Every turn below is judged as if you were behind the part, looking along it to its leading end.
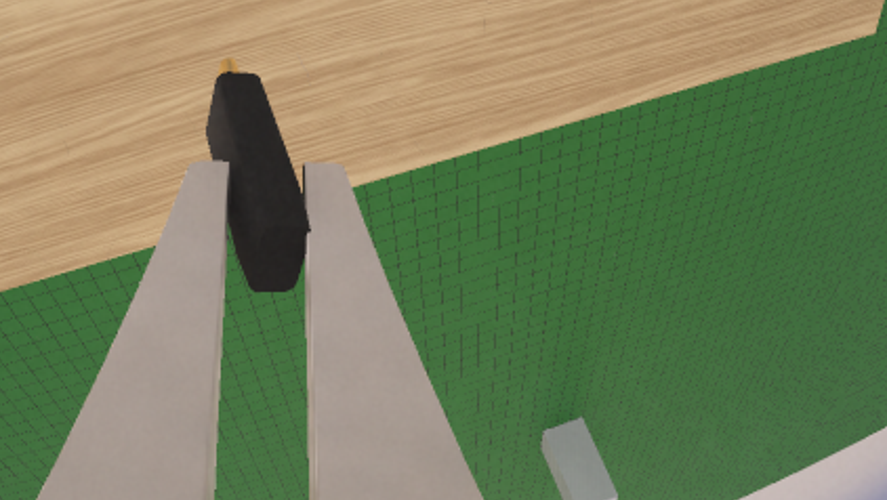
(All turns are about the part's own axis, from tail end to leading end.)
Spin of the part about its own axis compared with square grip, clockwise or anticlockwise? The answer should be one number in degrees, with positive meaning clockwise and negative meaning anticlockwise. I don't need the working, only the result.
11
